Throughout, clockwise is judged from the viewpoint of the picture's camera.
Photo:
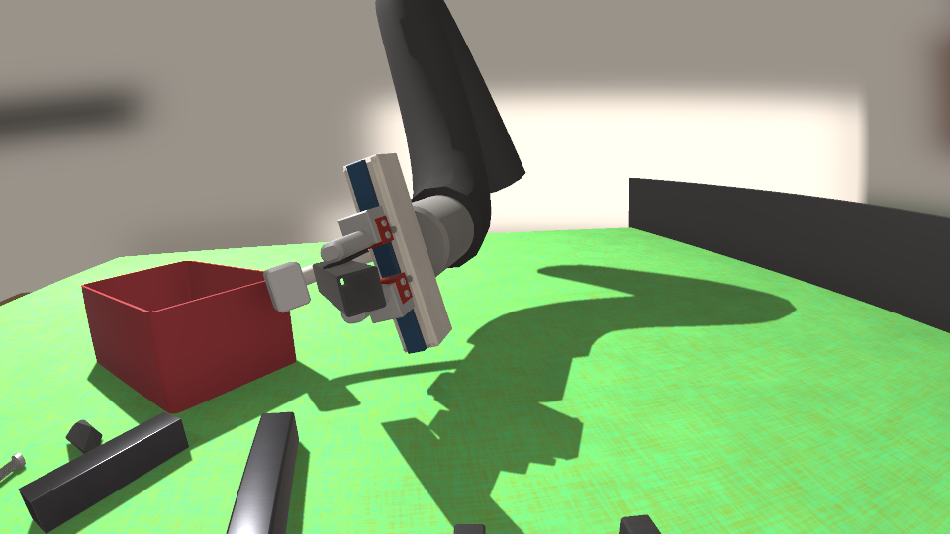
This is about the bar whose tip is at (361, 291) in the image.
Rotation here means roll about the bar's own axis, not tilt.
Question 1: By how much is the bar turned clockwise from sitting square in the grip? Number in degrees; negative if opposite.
5
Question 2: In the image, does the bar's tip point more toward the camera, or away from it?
Toward
